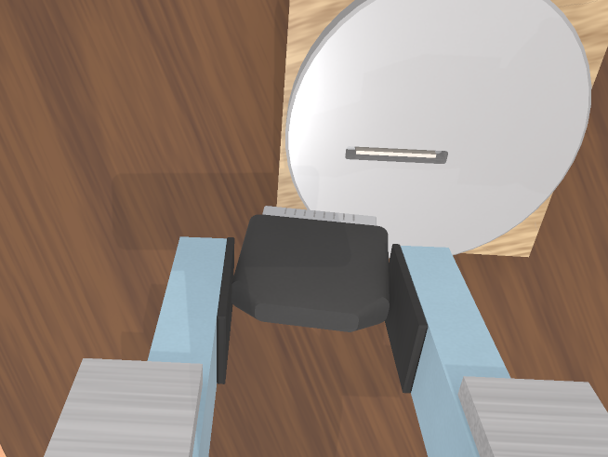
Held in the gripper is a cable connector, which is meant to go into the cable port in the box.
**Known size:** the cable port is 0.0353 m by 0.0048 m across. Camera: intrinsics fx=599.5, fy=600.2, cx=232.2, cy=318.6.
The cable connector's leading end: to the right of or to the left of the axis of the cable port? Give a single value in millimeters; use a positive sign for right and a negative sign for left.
-27.6

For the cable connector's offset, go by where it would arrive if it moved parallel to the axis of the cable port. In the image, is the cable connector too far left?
Yes

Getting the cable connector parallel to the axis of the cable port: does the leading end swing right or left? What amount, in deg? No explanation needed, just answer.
6° left

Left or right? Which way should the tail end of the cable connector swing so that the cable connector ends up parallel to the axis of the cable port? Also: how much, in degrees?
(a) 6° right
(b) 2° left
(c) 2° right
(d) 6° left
a

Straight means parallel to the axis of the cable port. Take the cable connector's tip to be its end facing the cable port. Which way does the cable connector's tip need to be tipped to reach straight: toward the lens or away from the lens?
Away from the lens, by 3°.
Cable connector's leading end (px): (319,216)
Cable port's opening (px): (396,155)
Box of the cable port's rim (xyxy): [344, 146, 448, 164]
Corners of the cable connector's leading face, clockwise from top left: (264,205), (376,216), (374,227), (263,216)
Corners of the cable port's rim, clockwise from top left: (346,146), (448,151), (445,164), (344,159)
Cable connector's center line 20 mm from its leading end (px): (314,254)
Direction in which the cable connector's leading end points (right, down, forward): [0.18, -0.67, 0.73]

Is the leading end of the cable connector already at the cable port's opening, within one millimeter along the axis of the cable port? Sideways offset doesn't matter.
No
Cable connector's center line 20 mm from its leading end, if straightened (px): (320,250)
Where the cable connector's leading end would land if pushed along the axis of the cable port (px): (317,166)
